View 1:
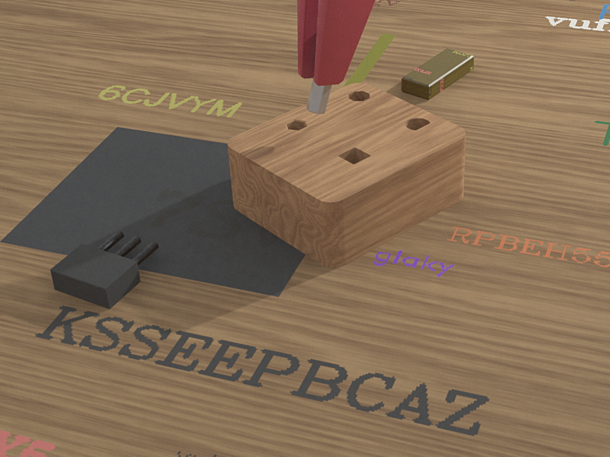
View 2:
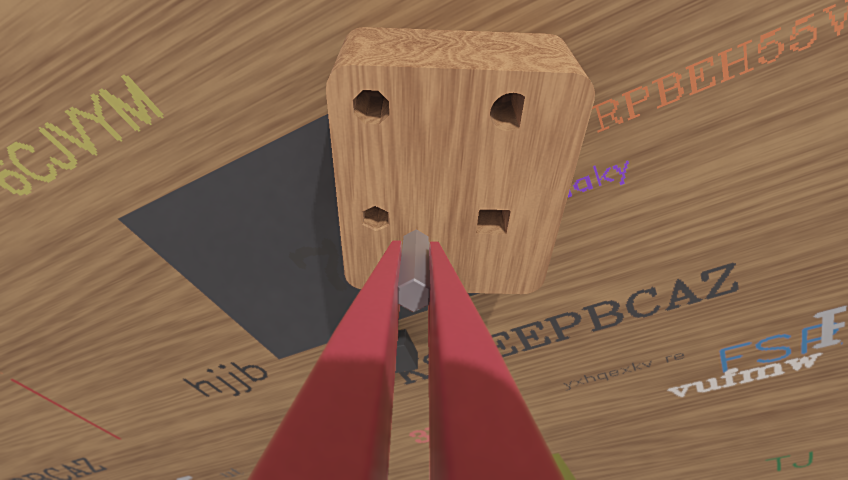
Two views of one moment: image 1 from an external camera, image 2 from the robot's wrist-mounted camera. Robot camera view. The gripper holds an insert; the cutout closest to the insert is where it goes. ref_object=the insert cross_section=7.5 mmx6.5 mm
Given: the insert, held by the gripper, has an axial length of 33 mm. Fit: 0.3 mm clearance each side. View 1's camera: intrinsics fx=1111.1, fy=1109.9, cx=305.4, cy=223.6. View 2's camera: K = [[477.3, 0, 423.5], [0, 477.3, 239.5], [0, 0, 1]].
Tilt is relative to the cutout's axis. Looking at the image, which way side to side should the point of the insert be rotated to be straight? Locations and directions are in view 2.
Left
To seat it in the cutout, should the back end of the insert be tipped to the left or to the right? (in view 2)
right
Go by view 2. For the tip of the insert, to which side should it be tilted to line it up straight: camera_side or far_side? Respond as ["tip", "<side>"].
["tip", "camera_side"]
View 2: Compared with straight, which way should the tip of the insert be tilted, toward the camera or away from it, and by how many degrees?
Toward the camera, 21°
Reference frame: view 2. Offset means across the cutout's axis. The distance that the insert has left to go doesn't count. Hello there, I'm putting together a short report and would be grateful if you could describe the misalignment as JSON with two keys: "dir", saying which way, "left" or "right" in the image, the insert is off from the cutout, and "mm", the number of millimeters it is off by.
{"dir": "right", "mm": 11.5}
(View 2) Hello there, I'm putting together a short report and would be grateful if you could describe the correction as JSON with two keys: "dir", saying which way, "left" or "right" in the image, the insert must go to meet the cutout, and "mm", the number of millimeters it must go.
{"dir": "left", "mm": 11.5}
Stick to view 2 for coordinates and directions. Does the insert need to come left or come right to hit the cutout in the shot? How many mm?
Left, 11.5 mm
